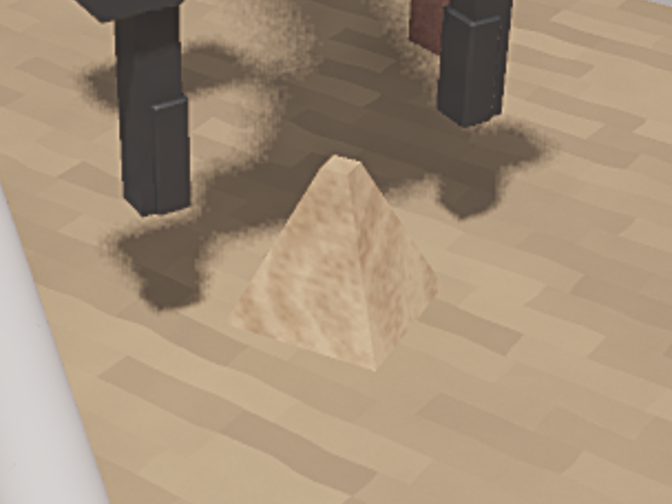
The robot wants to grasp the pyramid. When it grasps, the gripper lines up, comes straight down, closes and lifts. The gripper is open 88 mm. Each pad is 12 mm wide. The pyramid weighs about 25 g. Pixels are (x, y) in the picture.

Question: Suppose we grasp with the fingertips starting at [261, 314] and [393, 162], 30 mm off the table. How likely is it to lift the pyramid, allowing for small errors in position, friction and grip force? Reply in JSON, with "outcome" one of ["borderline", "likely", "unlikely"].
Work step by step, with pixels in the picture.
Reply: Way in: clear.
The fingers overlap it by 17 mm from their tips.
Width at the pads: 21 mm
Once gripped, the pads press on it about 25° from head-on.
Weight: about 25 g
Center of mass: [336, 264], 2 mm horizontally from the middle of where it's gripped
The pads can hold that.
Answer: {"outcome": "likely"}
